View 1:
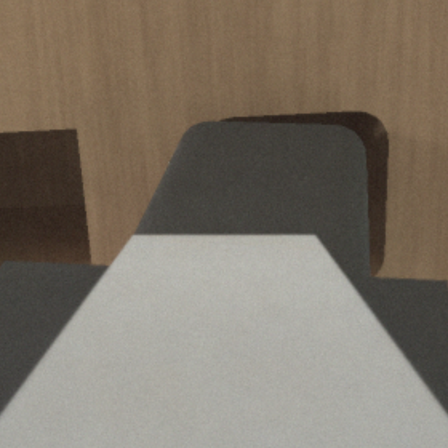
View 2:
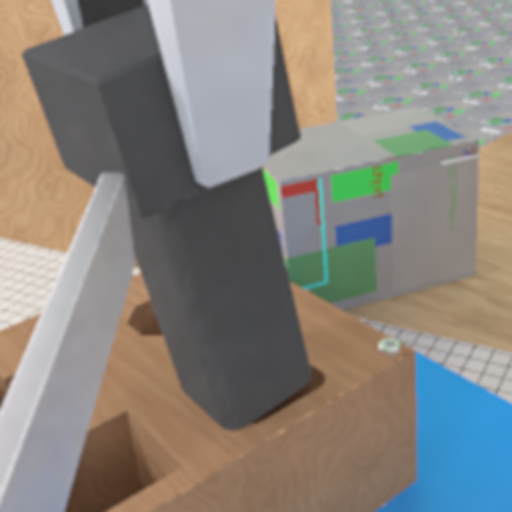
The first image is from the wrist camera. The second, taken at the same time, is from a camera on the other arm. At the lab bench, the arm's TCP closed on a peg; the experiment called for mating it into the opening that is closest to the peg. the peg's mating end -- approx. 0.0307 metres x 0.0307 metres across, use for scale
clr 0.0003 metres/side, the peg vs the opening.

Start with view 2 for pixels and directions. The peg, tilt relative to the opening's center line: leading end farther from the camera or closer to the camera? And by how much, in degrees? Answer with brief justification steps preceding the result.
If it were straight, the peg would be seen about 54° from end-on
It's seen about 50° from end-on
Its rear end leans 54 - 50 = 4° closer to the camera, so its leading end points farther from the camera
Final answer: 4° farther
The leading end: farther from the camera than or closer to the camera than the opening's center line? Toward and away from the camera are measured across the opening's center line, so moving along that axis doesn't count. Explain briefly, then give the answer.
View 2: leading end at (245, 379), opening at (258, 379)
View 1: leading end at (270, 213), opening at (294, 205)
Let g be the gap along the axis, d the offset away from view 2's camera, and s the offset to the right in view 2
s ≈ -3.5 mm
In view 2 it looks 0.4 mm out along the axis: 0.8 g + 0.6 d + 0.01 s = 0.4
In view 1 it looks 0.1 mm out along the axis: 0.36 g - 0.64 d + 0.68 s = 0.1
Solving: g = 2.4 mm, d = -2.5 mm
Final answer: closer
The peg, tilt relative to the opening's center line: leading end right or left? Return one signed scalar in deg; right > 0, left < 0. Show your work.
Leading end at (245, 379)
50 mm back along its center line: (202, 233)
If it were straight, that would be at (226, 222)
The difference has a component of 24.8 px left
At about 3.88 px/mm, that's 24.8 / 3.88 = 6.4 mm
Its rear end leans asin(6.4 / 50) = 7° that way, so its leading end points right
Final answer: 7
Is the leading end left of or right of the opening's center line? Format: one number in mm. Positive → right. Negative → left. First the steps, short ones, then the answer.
Leading end at (245, 379), opening at (258, 379)
Gap along the axis ≈ 2.4 mm
Pushed straight in, it lands at (246, 386)
Its miss has a component of 12.2 px left
Scale that way ≈ 3.45 px/mm
Offset = 12.2 / 3.45 = 3.5 mm
Final answer: -3.5
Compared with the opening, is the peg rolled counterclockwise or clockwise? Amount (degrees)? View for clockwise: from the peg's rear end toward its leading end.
2° clockwise
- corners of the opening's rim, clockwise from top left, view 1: (197, 119), (390, 109), (383, 285), (206, 294)
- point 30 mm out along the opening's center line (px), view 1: (315, 278)
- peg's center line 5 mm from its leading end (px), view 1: (267, 224)
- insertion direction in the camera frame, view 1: [-0.04, -0.48, 0.87]
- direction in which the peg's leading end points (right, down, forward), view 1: [0.11, -0.48, 0.87]
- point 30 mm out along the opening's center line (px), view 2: (247, 290)
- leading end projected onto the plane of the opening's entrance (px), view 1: (268, 208)
